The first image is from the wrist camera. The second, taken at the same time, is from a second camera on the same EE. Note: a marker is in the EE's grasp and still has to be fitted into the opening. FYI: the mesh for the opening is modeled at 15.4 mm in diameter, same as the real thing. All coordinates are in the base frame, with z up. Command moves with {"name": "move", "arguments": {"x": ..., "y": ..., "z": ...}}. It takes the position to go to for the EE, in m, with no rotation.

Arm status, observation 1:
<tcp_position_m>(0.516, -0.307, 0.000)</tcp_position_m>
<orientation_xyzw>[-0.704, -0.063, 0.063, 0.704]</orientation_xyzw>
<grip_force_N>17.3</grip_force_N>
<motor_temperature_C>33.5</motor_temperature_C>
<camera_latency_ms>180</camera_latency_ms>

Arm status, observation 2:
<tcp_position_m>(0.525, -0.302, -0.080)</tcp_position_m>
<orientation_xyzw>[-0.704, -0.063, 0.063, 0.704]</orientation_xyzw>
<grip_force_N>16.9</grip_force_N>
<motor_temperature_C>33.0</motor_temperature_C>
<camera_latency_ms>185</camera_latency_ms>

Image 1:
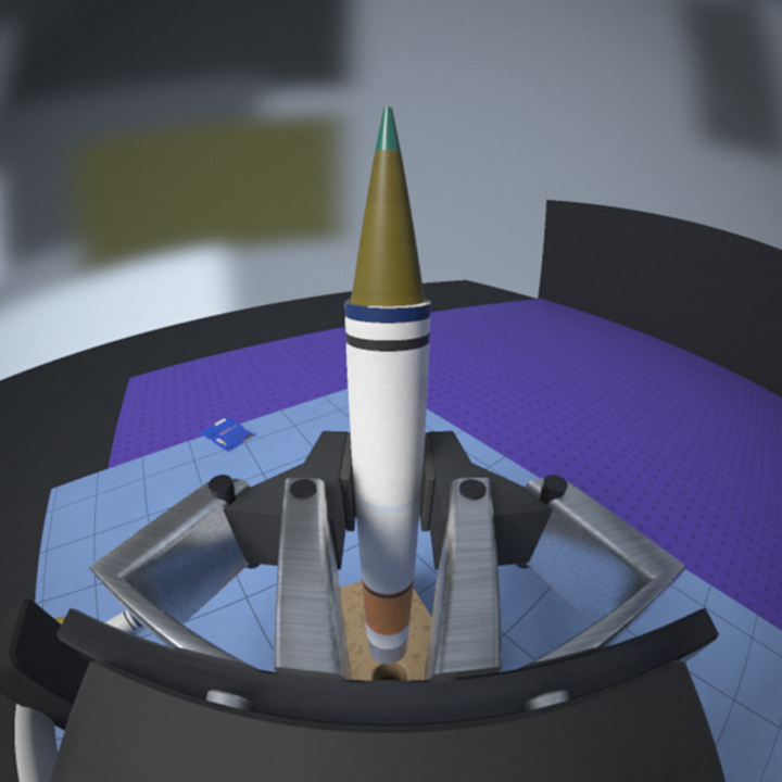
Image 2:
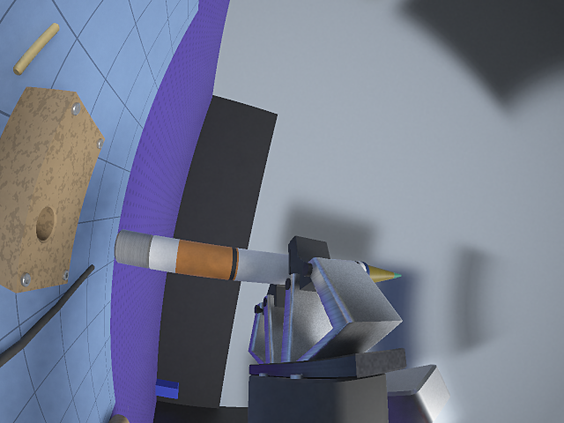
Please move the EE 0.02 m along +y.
{"name": "move", "arguments": {"x": 0.525, "y": -0.282, "z": -0.080}}
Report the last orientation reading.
[-0.704, -0.063, 0.063, 0.704]
